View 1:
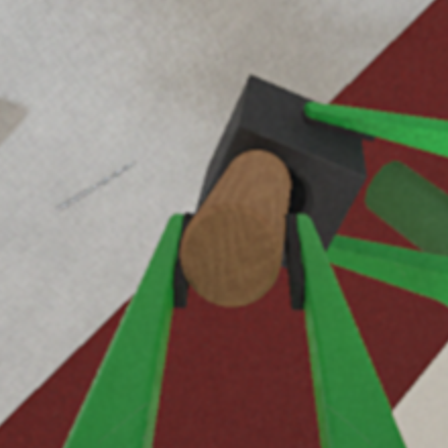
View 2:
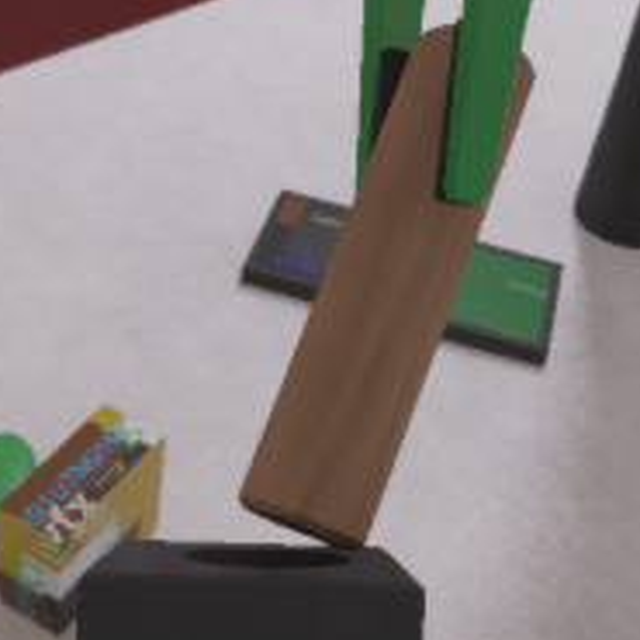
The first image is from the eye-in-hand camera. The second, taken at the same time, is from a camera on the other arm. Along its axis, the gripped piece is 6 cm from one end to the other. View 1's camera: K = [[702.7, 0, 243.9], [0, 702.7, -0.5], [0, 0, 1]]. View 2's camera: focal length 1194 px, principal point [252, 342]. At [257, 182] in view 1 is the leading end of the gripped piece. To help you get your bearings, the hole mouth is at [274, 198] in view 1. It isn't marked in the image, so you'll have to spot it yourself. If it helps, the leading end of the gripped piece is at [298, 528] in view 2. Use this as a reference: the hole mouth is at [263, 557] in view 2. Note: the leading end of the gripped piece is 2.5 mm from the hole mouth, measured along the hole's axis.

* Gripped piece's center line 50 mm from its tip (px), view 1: [236, 238]
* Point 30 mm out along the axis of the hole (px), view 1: [266, 285]
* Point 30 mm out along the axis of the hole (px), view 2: [271, 269]
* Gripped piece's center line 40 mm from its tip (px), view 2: [421, 202]
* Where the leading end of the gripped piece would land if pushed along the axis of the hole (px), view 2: [297, 552]
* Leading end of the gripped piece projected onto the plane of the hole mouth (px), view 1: [258, 177]
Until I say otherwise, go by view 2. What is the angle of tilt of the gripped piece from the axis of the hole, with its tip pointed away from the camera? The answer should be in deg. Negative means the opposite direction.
-9.1
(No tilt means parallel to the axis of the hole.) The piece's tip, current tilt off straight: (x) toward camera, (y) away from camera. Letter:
x
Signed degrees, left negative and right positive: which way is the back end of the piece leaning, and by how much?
+19.5°
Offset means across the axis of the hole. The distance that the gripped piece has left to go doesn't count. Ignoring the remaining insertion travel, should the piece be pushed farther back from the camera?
No.
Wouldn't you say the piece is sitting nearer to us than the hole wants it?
No
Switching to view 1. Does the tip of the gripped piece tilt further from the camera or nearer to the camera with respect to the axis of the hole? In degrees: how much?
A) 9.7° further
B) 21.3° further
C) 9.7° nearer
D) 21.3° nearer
B
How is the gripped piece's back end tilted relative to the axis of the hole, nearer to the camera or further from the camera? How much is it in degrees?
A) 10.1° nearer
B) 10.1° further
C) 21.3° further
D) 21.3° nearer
D
